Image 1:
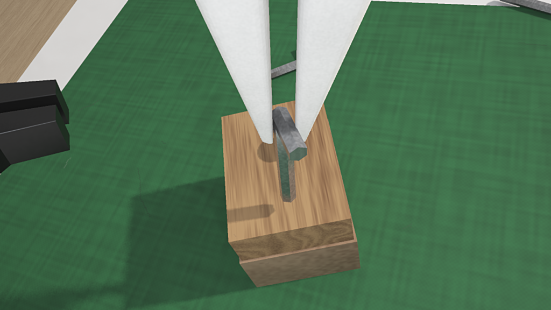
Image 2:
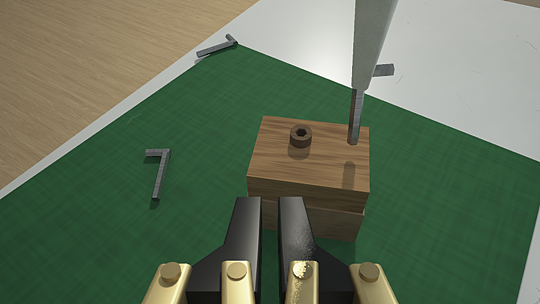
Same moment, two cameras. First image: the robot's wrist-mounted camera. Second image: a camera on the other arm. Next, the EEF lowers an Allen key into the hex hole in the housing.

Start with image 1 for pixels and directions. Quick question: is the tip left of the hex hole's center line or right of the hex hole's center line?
Left
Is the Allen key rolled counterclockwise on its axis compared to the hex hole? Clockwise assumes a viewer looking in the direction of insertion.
Yes
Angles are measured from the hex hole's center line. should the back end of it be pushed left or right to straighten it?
left
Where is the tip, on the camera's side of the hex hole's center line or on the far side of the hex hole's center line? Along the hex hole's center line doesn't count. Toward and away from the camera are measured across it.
Camera's side
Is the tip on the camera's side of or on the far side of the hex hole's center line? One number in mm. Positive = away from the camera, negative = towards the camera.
-26
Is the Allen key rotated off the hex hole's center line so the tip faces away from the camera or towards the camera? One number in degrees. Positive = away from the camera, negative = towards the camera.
-3
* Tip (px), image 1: [288, 196]
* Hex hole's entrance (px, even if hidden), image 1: [288, 137]
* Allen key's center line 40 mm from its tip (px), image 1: [281, 118]
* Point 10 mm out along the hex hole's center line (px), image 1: [284, 121]
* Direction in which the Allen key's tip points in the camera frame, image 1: [0.07, 0.64, 0.77]
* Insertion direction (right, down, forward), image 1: [0.20, 0.55, 0.81]
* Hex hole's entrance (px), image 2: [301, 132]
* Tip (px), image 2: [352, 142]
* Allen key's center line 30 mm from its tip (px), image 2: [358, 91]
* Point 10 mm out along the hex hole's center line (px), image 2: [302, 118]
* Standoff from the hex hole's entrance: 1 mm
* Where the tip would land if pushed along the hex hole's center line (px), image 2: [352, 143]
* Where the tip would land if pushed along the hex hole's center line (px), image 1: [288, 197]
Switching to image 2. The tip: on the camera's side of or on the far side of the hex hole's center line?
Camera's side
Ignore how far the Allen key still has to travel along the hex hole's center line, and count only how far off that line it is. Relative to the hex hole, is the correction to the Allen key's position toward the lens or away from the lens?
Away from the lens
